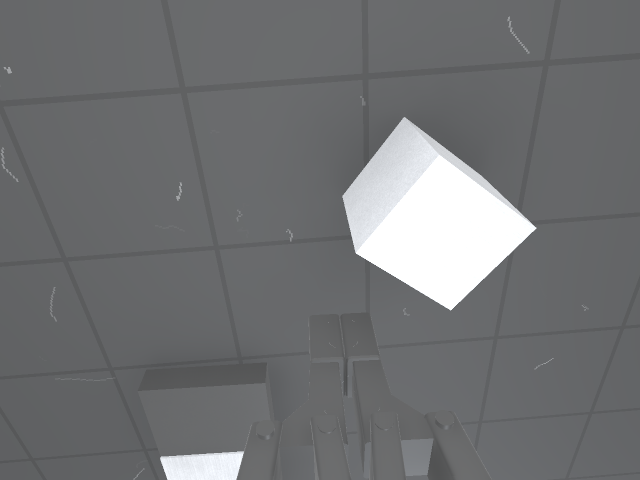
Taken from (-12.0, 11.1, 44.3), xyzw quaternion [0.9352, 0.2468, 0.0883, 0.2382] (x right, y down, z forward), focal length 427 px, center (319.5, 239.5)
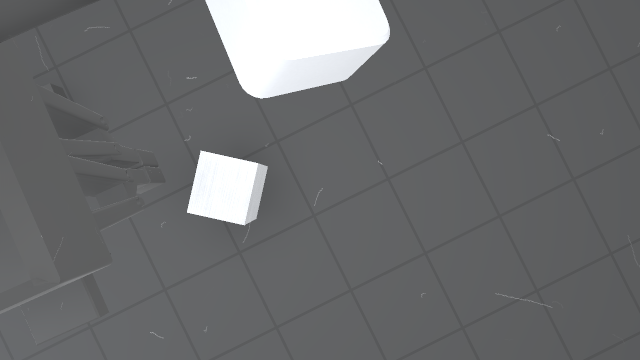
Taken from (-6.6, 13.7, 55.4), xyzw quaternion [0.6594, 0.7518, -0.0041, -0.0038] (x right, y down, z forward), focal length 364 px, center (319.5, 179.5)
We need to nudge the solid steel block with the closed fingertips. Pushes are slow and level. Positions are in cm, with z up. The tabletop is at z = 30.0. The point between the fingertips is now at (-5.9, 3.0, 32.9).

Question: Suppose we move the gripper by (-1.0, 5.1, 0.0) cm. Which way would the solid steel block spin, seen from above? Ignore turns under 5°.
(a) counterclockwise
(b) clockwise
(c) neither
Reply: b

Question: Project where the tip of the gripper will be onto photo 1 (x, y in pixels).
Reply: (402, 202)

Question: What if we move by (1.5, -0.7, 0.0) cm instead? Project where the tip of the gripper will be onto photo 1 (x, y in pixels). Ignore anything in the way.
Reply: (365, 360)
